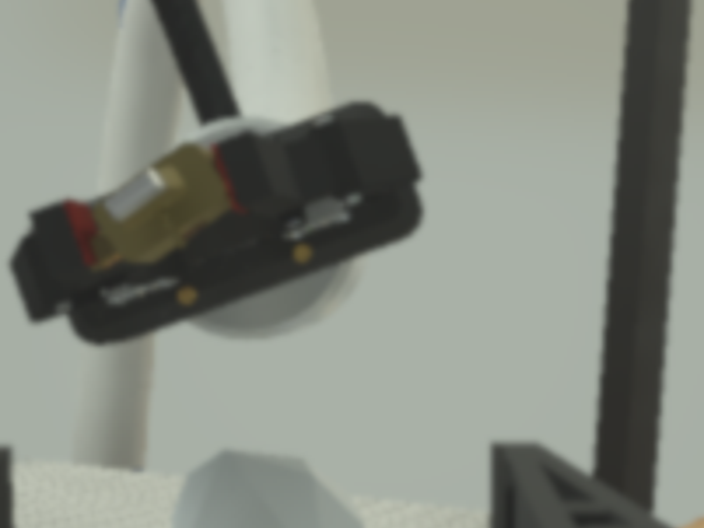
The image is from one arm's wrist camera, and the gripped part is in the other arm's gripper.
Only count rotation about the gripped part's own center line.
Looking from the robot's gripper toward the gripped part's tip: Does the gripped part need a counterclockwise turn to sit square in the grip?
Yes
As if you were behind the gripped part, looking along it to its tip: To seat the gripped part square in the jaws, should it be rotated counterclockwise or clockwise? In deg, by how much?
Counterclockwise, 15°
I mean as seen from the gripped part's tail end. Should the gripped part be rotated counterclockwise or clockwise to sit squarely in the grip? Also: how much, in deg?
Counterclockwise, 15°
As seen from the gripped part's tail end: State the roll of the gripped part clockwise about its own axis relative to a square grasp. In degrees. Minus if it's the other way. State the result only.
15
